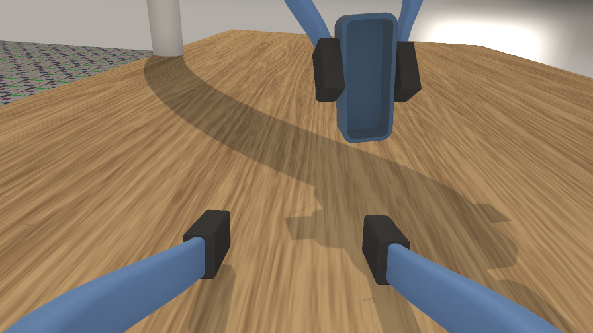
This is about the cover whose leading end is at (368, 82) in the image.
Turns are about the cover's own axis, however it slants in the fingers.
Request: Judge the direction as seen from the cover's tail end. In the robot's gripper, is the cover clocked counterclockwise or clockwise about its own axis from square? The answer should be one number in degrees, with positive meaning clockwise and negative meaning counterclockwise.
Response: +7

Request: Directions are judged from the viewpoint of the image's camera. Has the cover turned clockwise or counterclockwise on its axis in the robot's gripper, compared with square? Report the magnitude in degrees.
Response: counterclockwise, 7°

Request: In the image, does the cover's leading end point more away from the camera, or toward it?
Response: toward
